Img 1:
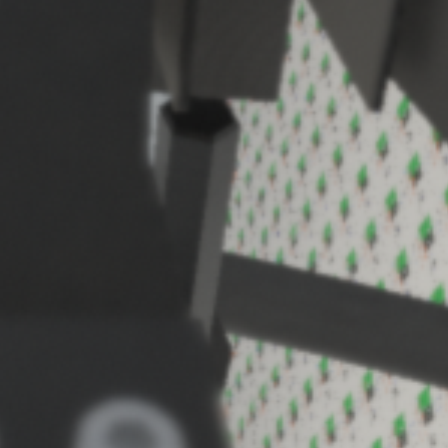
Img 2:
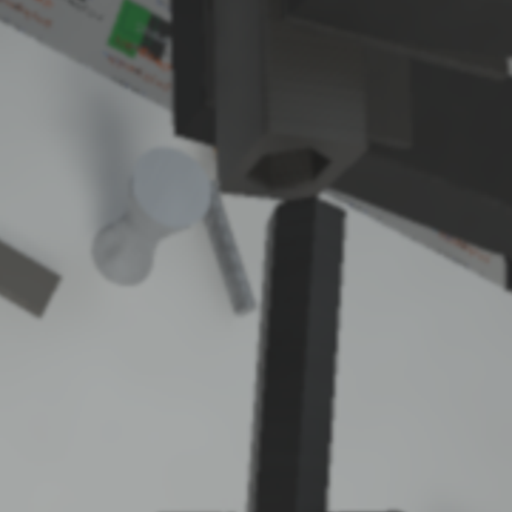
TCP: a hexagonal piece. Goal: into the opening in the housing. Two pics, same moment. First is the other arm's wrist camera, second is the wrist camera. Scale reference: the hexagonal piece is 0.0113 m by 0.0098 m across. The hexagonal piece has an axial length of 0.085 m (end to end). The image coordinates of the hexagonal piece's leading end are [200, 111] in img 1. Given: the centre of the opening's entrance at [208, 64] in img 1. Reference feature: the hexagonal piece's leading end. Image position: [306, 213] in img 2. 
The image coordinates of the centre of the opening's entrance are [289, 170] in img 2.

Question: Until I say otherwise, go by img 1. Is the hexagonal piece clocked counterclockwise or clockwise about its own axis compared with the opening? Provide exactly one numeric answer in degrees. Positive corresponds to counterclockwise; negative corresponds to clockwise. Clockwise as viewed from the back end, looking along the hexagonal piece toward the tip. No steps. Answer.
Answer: 13
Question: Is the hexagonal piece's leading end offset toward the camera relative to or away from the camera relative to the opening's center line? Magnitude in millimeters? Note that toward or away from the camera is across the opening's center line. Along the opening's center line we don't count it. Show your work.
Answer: Img 1: tip at [200, 111], opening at [208, 64]
Img 2: tip at [306, 213], opening at [289, 170]
Let g be the gap along the axis, d the offset away from img 1's camera, and s the offset to the right in img 1
s ≈ -0.3 mm
In img 1 it looks 6.4 mm out along the axis: 0.84 g - 0.54 d = 6.4
In img 2 it looks 2.1 mm across the axis (right is positive): -0.94 d - 0.35 s = 2.1
Solving: g = 6.3 mm, d = -2.1 mm
=> 2.1 mm toward
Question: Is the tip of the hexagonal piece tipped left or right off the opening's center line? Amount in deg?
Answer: 1° right
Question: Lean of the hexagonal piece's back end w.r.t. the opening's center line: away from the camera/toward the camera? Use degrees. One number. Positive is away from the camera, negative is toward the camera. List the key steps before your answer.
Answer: Tip at [200, 111]
30 mm back along its center line: [180, 265]
If it were straight, that would be at [180, 280]
The difference has a component of 14.0 px away from the camera
At about 4.79 px/mm, that's 14.0 / 4.79 = 2.9 mm
Its back end leans asin(2.9 / 30) = 6° that way, so its tip points toward the camera
=> 6
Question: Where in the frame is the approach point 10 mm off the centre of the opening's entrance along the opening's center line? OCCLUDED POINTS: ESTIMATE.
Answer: [201, 126]
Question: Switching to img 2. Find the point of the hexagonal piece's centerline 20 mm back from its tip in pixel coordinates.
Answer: [296, 353]
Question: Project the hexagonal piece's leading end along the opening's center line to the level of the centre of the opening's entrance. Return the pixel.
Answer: [304, 170]
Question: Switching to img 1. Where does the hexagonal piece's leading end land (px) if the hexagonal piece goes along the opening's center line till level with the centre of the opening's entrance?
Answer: [204, 73]
